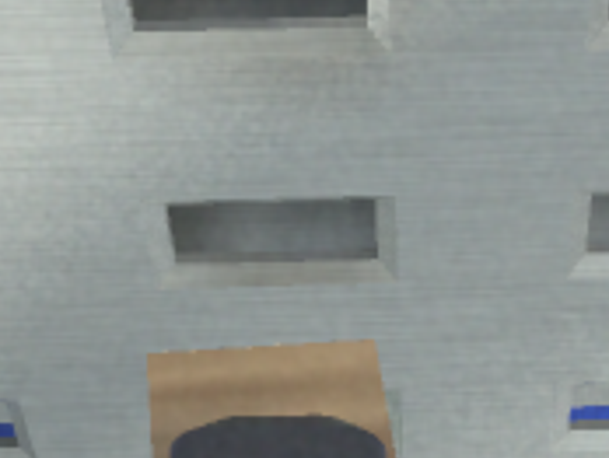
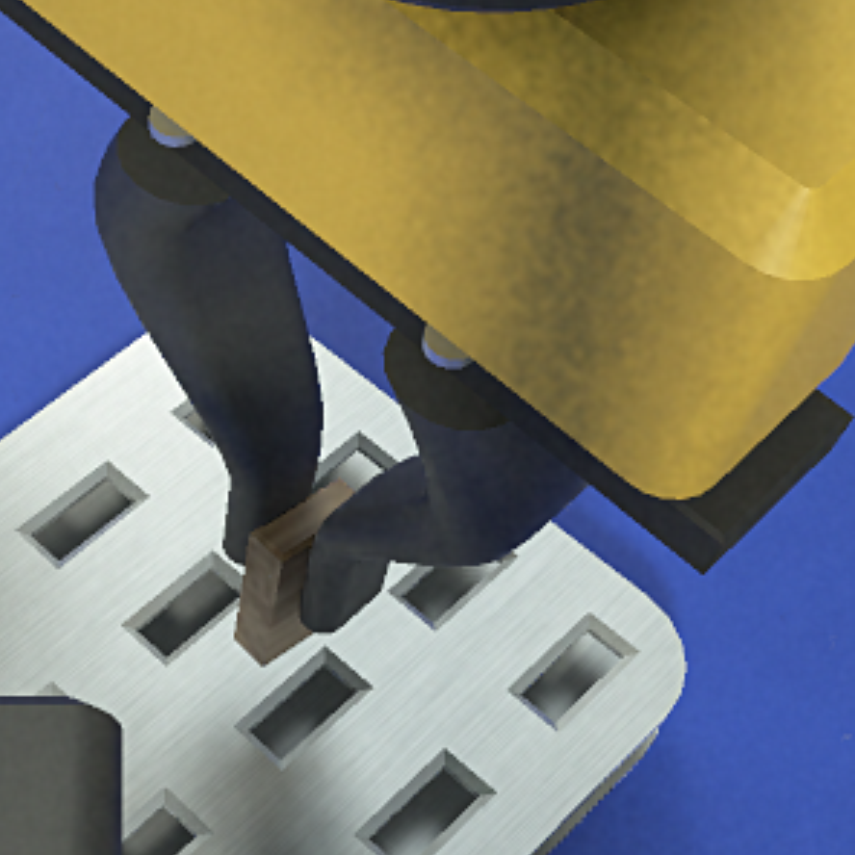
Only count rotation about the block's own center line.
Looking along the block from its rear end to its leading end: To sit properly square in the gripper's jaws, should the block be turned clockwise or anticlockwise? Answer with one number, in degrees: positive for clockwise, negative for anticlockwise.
-5

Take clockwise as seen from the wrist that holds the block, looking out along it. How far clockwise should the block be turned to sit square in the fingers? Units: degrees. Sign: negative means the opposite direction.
-5

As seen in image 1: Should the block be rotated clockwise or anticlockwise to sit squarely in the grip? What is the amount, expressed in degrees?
Anticlockwise, 5 degrees

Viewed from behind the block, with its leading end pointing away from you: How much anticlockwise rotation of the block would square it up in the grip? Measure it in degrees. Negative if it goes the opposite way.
5
